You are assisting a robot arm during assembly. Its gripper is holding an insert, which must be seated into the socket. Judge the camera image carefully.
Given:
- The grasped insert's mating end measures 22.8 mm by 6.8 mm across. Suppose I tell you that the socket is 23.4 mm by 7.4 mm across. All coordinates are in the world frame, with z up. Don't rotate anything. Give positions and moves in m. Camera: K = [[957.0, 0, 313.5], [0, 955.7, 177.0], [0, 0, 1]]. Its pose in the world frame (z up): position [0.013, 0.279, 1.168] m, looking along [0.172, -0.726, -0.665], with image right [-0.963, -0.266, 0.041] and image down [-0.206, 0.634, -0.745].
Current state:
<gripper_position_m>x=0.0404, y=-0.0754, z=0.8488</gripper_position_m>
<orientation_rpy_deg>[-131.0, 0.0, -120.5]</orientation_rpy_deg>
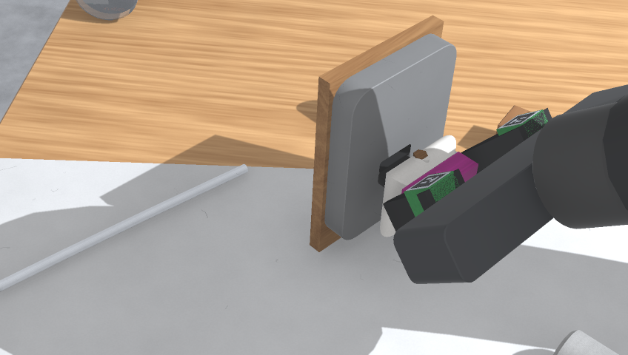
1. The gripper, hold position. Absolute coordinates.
x=0.0404, y=-0.0754, z=0.8488

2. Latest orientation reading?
[-131.0, 0.0, -120.5]
